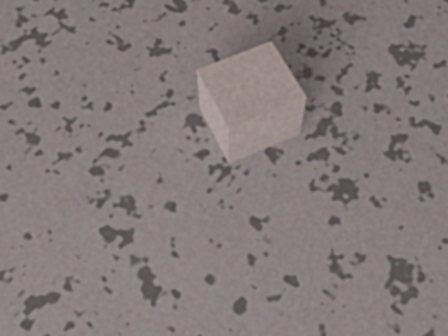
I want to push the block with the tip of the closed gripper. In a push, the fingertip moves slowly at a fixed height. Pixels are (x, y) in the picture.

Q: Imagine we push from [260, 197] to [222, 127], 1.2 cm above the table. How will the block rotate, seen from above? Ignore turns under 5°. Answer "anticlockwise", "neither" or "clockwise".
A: clockwise
